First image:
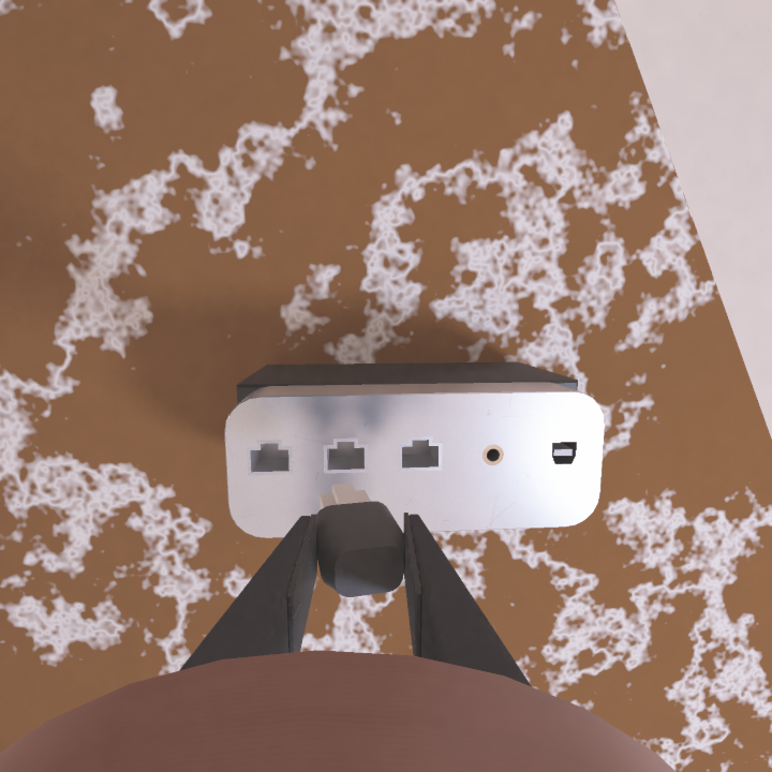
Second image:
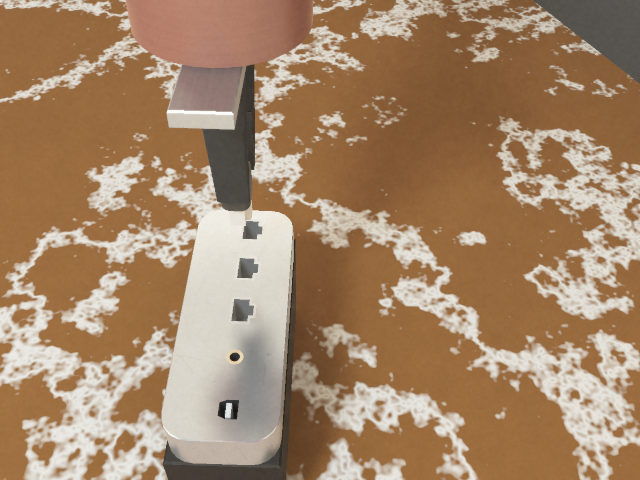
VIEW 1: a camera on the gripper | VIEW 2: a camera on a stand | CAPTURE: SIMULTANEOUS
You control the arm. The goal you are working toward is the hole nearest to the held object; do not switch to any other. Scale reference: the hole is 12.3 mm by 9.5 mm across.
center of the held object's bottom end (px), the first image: (342, 503)
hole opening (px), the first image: (346, 458)
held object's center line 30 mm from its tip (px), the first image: (365, 560)
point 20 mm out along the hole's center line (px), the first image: (345, 479)
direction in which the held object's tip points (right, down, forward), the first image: [-0.24, -0.14, 0.96]
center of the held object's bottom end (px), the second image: (239, 215)
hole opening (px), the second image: (245, 268)
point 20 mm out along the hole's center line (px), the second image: (243, 240)
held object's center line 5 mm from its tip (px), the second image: (238, 208)
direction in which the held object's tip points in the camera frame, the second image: [-0.03, 0.54, 0.84]
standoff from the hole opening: 36 mm
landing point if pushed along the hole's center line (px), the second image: (244, 266)
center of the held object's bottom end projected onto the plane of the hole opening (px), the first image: (343, 461)
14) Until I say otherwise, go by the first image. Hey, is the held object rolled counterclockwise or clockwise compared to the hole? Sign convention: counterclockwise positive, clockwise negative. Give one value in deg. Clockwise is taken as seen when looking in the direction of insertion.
0
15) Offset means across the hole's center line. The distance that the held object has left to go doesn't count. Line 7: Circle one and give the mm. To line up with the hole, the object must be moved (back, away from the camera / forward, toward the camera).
Forward, toward the camera, 1 mm
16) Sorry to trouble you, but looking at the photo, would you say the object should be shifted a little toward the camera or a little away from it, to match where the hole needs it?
toward
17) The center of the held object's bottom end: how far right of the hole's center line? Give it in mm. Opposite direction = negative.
-1
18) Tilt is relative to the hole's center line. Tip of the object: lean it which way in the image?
Right
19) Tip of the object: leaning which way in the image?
Left
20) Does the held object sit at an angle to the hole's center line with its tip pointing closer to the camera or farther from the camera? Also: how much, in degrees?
farther, 1°
